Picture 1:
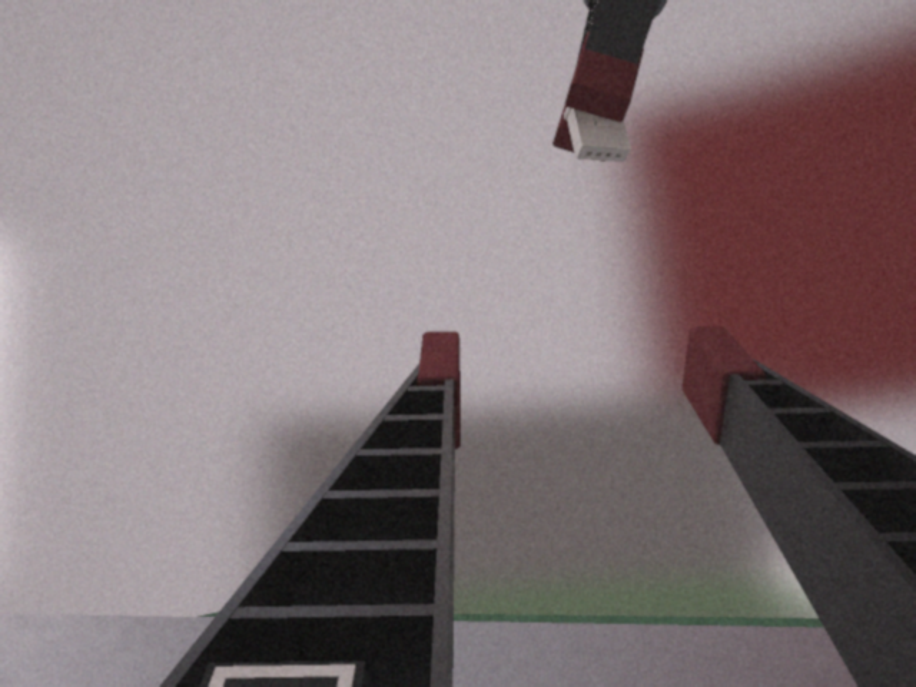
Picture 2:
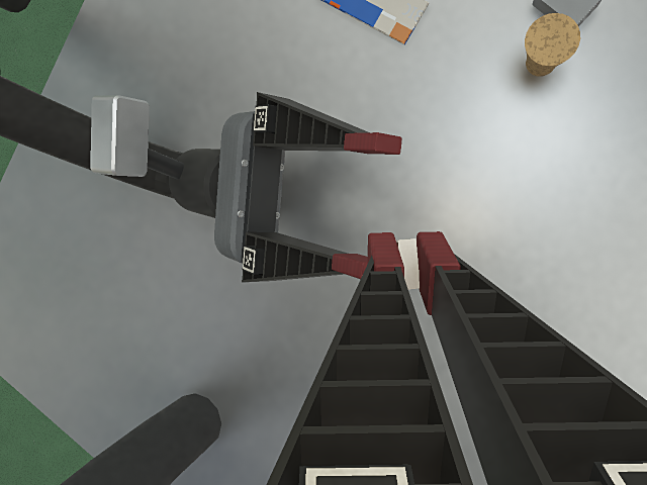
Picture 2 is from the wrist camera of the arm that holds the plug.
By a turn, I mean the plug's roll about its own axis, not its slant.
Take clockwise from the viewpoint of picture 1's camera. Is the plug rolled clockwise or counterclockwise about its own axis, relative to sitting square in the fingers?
clockwise
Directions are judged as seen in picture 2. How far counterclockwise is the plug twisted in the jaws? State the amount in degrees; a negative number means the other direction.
4
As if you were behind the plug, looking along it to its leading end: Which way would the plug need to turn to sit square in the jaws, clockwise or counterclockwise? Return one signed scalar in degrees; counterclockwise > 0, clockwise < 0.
-4
